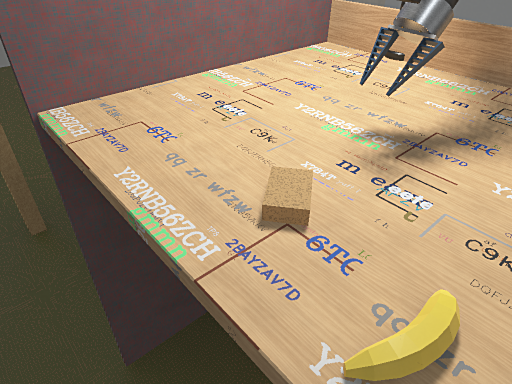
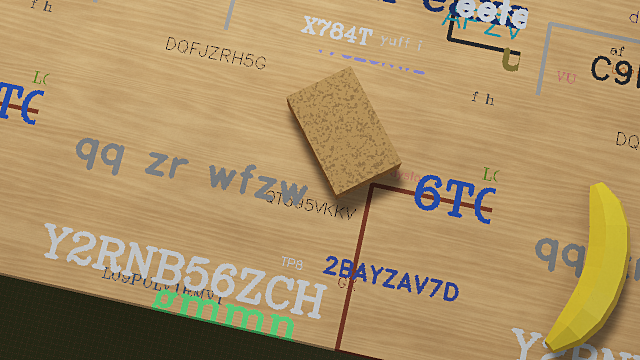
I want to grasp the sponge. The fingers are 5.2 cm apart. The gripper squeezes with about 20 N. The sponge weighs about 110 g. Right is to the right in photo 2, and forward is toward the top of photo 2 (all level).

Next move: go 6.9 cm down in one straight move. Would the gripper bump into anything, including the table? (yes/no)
no
